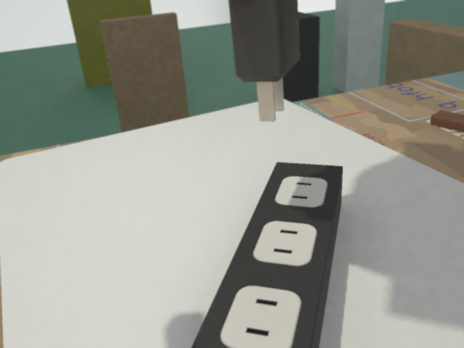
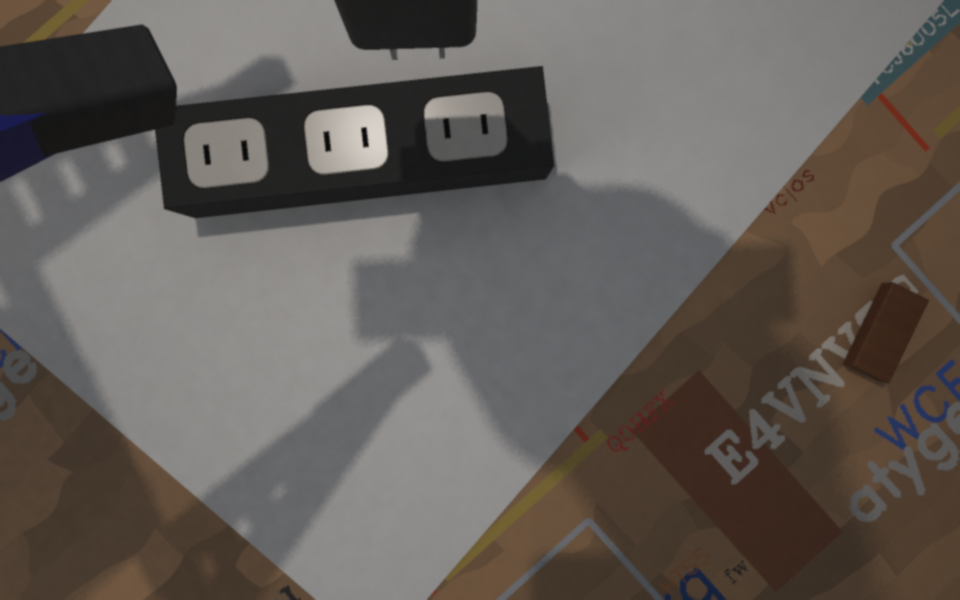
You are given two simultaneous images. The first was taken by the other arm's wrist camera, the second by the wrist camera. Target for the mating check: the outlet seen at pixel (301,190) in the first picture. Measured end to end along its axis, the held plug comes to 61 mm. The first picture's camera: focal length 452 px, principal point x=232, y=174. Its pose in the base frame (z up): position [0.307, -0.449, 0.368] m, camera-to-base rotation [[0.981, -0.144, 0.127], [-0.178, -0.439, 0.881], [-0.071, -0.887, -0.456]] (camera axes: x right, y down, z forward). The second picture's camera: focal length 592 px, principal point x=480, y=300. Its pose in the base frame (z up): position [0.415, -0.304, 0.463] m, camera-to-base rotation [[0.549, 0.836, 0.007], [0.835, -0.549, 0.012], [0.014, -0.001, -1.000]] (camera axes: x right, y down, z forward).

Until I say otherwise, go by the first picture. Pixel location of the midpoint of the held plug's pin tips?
x=272, y=115

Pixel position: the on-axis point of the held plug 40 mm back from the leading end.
x=265, y=12

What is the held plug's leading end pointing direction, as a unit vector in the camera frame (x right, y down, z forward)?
[0.10, 0.90, 0.43]

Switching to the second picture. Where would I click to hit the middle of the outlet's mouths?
x=465, y=126

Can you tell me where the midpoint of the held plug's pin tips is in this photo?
x=418, y=48

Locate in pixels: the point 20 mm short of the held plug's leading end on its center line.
x=411, y=9

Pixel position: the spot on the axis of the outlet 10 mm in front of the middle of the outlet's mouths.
x=465, y=117

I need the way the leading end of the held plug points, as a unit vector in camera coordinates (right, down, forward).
[-0.03, 0.04, 1.00]

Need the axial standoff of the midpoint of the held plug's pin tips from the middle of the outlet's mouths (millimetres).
40.3 mm

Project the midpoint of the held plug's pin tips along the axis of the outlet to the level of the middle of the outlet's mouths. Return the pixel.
x=429, y=99

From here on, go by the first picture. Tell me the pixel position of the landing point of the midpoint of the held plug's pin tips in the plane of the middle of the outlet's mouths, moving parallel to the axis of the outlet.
x=274, y=200

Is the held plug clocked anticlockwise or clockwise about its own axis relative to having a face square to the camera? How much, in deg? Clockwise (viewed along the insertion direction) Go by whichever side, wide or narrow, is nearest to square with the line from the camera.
Clockwise, 17.4°

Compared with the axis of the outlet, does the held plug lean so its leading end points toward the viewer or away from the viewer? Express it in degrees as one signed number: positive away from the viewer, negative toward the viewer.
-1.3

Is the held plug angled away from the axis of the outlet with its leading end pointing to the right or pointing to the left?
Right

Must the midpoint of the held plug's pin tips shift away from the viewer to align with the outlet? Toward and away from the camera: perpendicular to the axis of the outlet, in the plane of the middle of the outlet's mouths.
Yes

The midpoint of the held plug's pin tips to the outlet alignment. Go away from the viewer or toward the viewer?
Away

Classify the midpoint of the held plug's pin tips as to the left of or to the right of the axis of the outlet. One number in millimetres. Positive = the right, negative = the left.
-12.3
